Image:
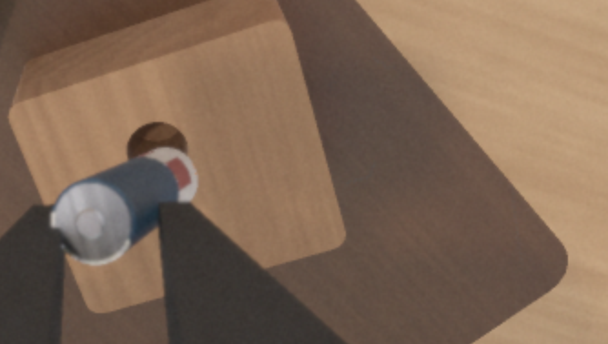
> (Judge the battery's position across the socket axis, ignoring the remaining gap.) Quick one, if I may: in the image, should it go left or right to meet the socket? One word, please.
left

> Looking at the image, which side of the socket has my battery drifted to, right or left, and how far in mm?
Right, 1.4 mm

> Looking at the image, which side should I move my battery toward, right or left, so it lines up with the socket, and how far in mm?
Left, 1.4 mm

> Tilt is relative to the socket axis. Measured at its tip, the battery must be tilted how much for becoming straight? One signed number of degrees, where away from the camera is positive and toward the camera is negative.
-19°

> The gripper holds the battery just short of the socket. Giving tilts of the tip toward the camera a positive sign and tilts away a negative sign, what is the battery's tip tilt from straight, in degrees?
-19°

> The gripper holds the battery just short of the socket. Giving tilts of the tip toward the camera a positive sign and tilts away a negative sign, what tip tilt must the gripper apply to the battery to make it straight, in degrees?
+19°

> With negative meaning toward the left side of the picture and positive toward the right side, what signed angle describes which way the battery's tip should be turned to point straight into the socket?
-12°

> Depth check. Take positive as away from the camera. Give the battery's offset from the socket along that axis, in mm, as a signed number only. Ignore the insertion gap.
-9.0

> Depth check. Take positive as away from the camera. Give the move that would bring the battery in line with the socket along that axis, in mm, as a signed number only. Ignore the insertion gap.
+9.0

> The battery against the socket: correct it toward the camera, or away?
away
